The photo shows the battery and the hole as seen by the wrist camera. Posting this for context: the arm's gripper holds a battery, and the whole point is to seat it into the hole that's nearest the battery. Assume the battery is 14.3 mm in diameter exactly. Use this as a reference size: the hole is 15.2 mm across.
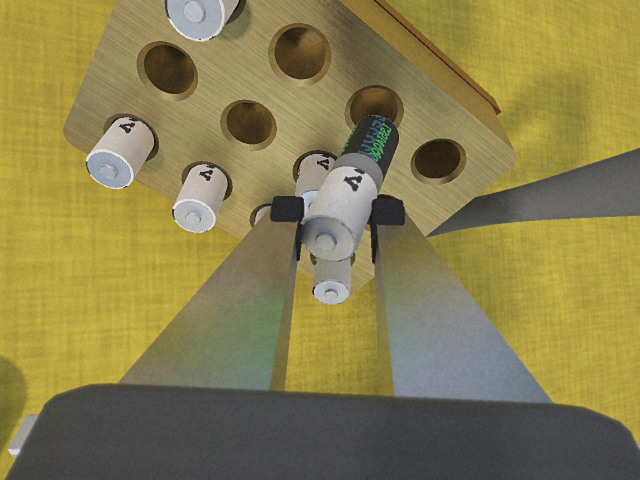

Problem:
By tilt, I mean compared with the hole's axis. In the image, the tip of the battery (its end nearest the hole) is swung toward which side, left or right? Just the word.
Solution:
right
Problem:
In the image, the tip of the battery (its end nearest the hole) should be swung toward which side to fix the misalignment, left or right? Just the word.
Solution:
left
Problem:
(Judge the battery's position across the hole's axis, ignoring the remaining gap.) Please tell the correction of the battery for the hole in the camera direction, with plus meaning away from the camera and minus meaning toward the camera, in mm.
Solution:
-3.7 mm
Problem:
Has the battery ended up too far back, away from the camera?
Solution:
Yes
